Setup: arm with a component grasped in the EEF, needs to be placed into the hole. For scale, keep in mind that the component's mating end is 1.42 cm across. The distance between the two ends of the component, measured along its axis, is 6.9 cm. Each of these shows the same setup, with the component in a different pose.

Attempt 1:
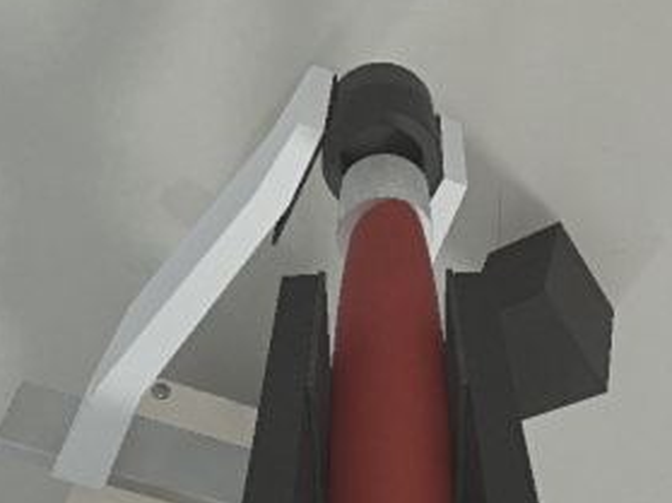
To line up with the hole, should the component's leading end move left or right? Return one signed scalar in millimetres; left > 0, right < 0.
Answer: 0
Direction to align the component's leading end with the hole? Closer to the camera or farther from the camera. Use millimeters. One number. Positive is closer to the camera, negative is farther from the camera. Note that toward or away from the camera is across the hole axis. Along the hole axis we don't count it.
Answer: 0

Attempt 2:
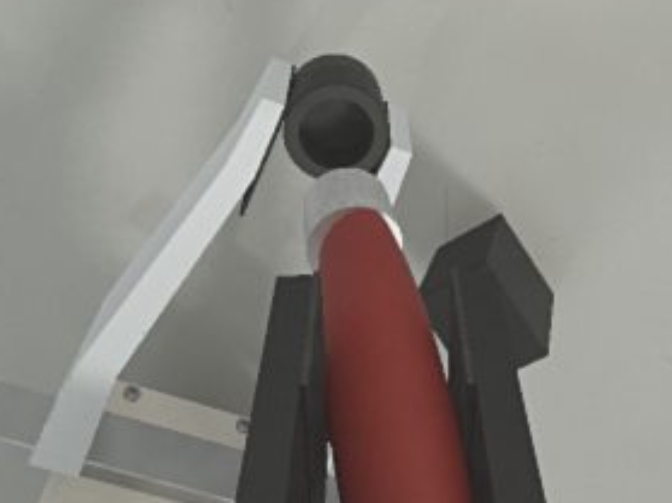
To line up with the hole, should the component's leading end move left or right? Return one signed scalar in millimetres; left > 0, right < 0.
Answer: 1
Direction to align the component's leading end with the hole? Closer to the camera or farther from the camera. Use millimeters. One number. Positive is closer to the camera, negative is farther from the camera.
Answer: 1

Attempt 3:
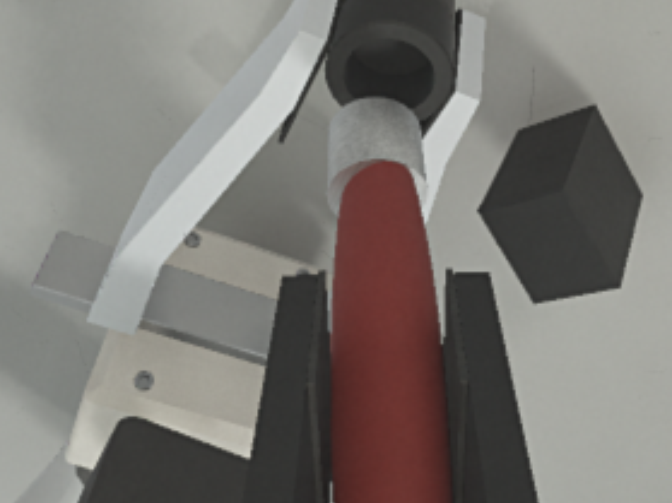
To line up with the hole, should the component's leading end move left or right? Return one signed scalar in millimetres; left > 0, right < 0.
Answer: -1
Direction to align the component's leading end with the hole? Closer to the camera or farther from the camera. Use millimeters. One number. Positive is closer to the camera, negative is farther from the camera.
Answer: 3

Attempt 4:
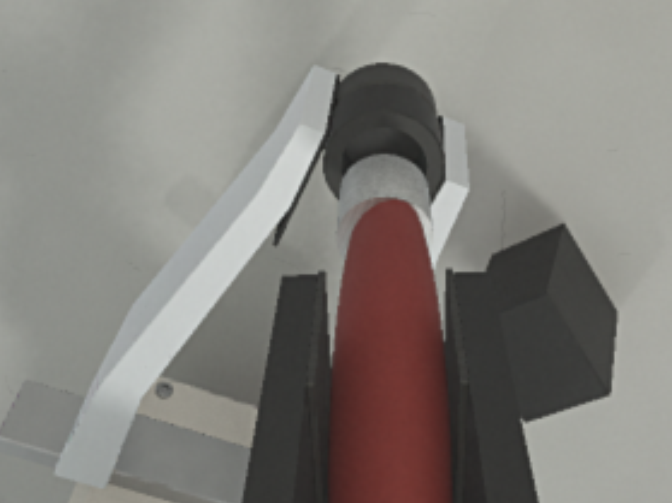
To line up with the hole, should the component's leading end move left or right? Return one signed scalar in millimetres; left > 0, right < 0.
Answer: 0
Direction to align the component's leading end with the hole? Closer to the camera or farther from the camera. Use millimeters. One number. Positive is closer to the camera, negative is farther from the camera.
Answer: 0
